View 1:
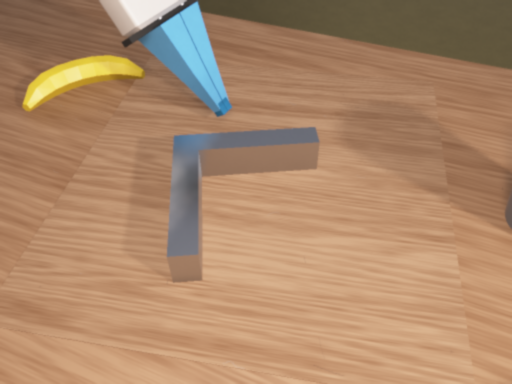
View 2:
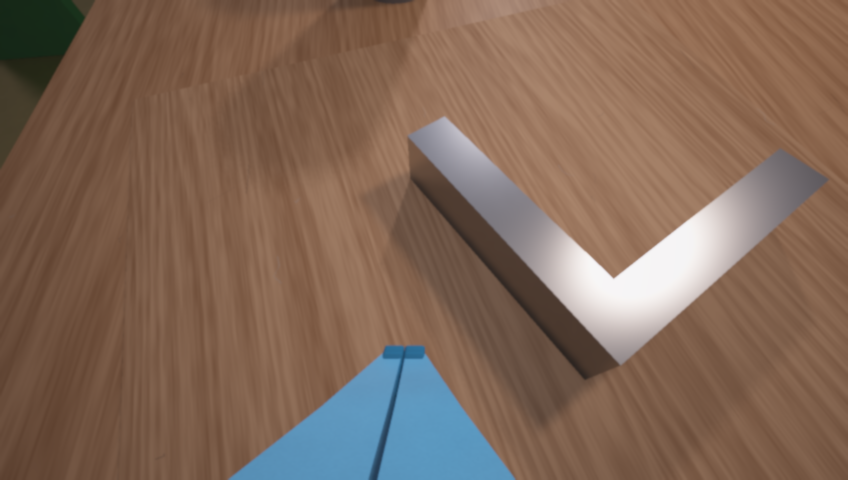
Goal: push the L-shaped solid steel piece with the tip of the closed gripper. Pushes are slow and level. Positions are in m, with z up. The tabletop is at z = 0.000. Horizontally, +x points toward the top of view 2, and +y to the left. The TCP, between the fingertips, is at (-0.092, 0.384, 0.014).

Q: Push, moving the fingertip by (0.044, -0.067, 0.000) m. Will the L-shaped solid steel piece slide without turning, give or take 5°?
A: Yes.

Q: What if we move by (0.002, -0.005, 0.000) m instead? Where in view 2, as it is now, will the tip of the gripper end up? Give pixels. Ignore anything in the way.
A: (416, 354)
